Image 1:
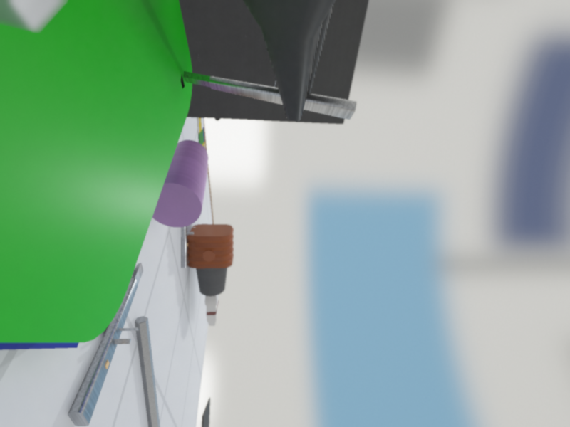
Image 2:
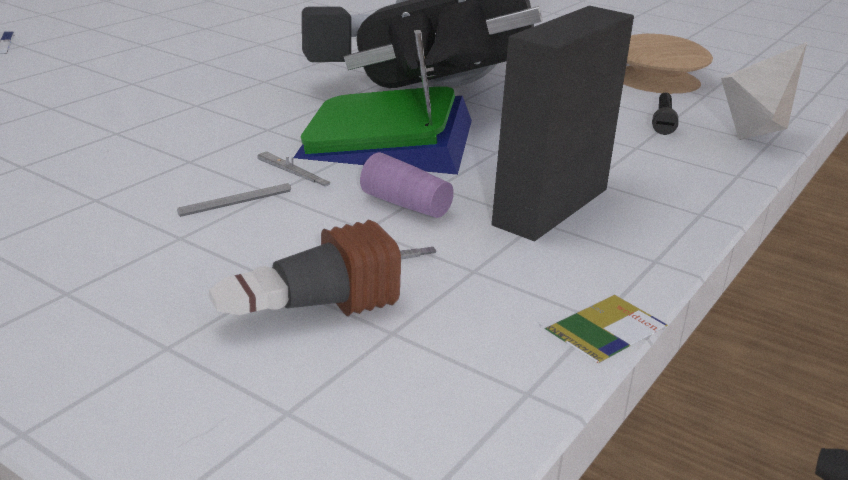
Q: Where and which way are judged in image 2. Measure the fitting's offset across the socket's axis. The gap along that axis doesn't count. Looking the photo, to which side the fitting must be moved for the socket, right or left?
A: Left

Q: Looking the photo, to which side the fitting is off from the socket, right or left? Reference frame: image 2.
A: Right

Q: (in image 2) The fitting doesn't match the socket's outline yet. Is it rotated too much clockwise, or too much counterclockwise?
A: It's rotated too much counterclockwise.

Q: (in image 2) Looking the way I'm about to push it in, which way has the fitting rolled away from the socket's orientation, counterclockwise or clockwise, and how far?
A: Counterclockwise, 15°.

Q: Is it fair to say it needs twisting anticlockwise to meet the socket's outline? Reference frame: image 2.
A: No
